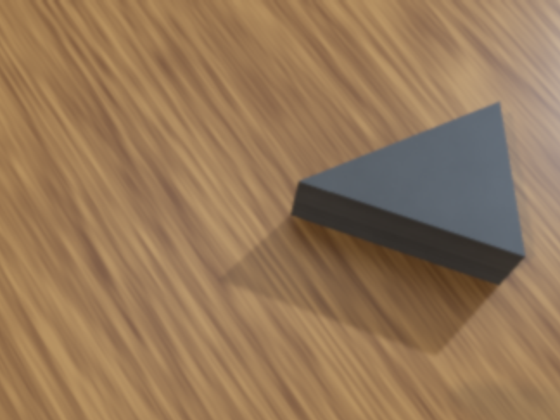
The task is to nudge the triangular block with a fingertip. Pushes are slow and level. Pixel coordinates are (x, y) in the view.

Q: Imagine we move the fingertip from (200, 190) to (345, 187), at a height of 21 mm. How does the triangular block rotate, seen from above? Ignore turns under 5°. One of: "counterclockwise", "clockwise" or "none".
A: none
